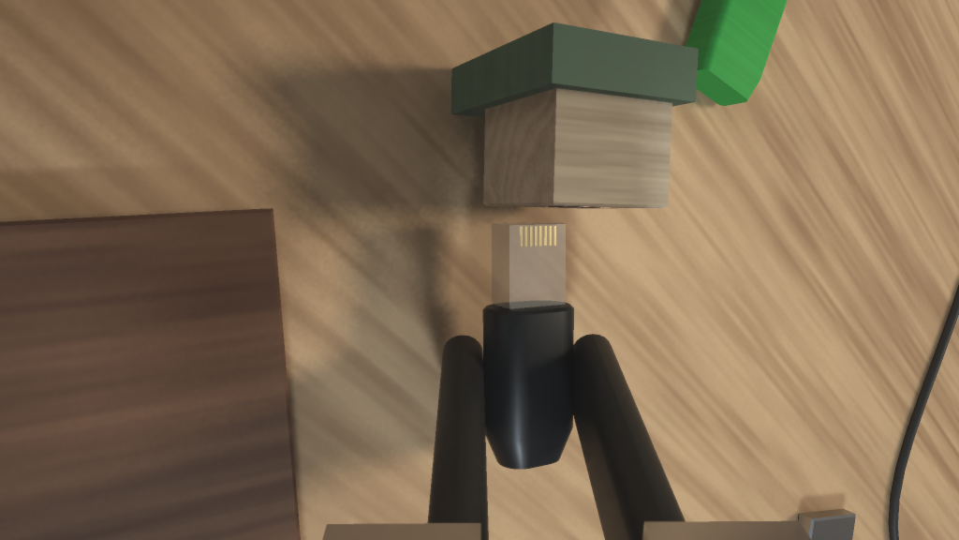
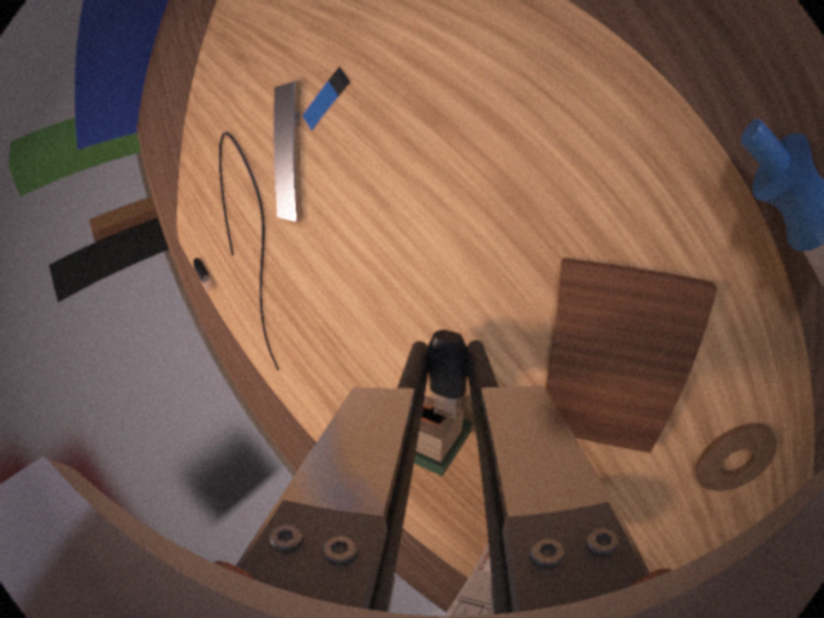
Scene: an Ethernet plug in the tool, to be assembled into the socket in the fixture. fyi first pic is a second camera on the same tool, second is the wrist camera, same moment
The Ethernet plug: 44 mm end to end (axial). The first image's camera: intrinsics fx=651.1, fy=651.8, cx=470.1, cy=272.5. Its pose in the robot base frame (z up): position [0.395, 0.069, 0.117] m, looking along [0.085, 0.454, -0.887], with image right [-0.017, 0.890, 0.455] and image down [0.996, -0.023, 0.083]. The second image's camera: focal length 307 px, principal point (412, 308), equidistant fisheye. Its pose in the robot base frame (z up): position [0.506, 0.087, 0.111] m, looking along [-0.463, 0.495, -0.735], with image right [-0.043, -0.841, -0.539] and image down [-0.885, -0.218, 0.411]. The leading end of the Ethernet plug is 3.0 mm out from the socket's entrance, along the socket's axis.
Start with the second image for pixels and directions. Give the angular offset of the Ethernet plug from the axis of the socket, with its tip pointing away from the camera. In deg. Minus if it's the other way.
-1
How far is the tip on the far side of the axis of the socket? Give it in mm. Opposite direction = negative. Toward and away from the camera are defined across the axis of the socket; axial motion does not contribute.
0
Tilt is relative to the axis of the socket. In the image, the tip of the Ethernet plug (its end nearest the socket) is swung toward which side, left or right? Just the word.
right
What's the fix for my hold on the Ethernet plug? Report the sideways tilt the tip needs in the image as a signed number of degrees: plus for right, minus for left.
-2°
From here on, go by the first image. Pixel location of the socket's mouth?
(571, 206)
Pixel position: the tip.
(528, 222)
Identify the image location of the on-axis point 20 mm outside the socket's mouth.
(568, 317)
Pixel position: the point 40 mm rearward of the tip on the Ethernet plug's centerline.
(528, 438)
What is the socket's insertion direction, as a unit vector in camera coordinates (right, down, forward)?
[0.02, -1.00, -0.08]
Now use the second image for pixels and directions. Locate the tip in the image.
(447, 412)
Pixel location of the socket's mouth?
(431, 415)
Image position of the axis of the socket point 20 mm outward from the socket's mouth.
(431, 385)
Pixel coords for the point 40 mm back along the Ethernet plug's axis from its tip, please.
(447, 343)
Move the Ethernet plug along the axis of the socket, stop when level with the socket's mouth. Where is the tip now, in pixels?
(447, 416)
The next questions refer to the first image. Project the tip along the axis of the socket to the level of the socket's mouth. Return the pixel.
(528, 206)
